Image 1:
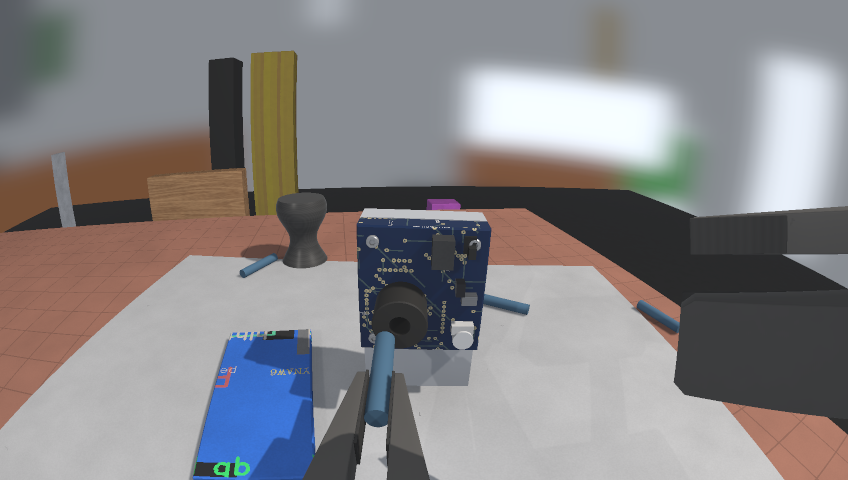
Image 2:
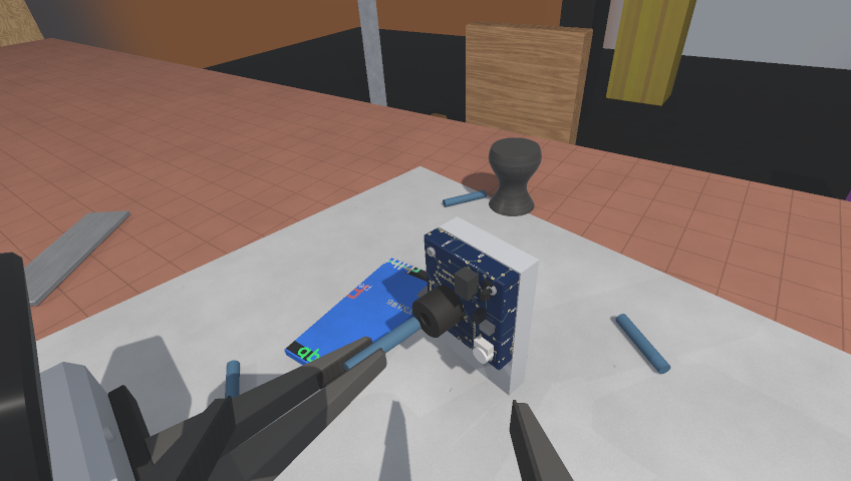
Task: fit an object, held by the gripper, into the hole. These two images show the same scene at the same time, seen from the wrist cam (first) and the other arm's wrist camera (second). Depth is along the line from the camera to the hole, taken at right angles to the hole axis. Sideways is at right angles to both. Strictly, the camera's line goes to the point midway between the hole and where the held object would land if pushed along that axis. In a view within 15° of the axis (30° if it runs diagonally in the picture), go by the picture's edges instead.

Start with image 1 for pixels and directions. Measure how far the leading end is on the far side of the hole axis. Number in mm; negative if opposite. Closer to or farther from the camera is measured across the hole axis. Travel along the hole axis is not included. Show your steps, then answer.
Image 1: leading end at (385, 339), hole at (399, 326)
Image 2: leading end at (415, 323), hole at (425, 319)
Let g be the gap along the axis, d the offset away from image 1's camera, and s the offset to the right in image 1
s ≈ -4.2 mm
In image 1 it looks 4.7 mm out along the axis: 0.54 g + 0.84 d + 0.03 s = 4.7
In image 2 it looks 4.2 mm out along the axis: 0.9 g + 0.37 d - 0.23 s = 4.2
Solving: g = 1.7 mm, d = 4.7 mm
Answer: 4.7
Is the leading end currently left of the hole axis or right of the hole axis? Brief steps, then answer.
Leading end at (385, 339), hole at (399, 326)
Gap along the axis ≈ 1.7 mm
Pushed straight in, it lands at (385, 336)
Its miss has a component of 12.8 px left
Scale that way ≈ 3.05 px/mm
Offset = 12.8 / 3.05 = 4.2 mm
Answer: left
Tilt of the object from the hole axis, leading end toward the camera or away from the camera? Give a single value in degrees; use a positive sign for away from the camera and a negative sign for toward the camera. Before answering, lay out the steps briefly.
Leading end at (385, 339)
30 mm back along its center line: (378, 402)
If it were straight, that would be at (376, 403)
The difference has a component of 1.2 px toward the camera
At about 2.63 px/mm, that's 1.2 / 2.63 = 0.5 mm
Its back end leans asin(0.5 / 30) = 1° that way, so its leading end points away from the camera
Answer: 1
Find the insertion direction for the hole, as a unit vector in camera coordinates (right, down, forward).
[-0.01, -0.34, 0.94]
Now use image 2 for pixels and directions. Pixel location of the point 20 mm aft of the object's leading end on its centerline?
(380, 347)
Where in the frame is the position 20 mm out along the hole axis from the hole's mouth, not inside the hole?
(388, 344)
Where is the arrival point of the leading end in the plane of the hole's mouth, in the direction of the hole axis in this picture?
(418, 321)
